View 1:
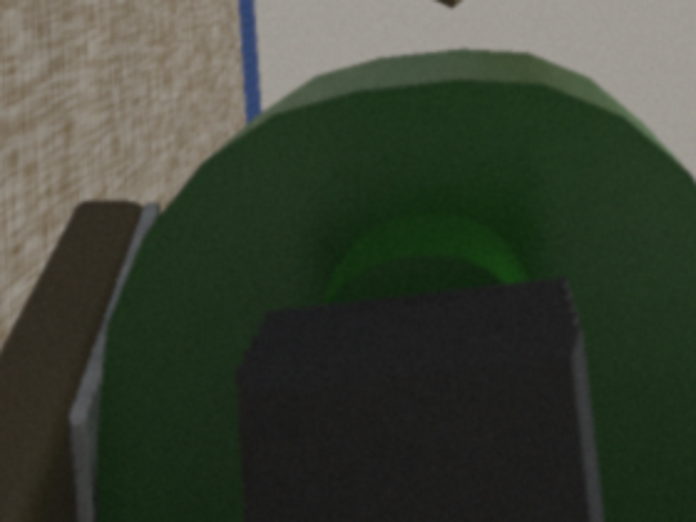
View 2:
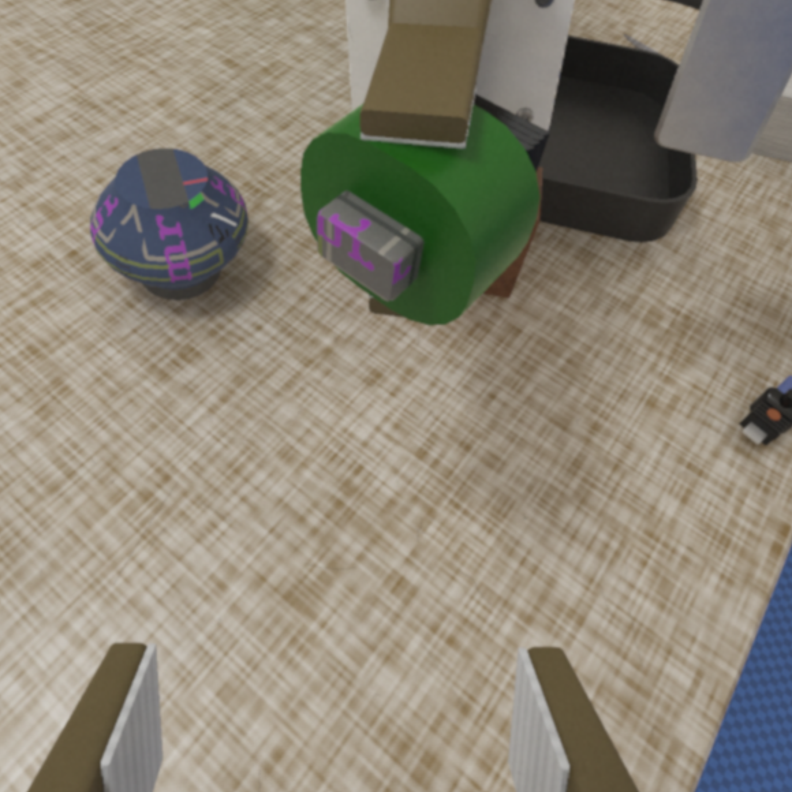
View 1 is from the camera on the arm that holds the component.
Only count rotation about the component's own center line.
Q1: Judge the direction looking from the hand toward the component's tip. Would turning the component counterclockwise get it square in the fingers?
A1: No
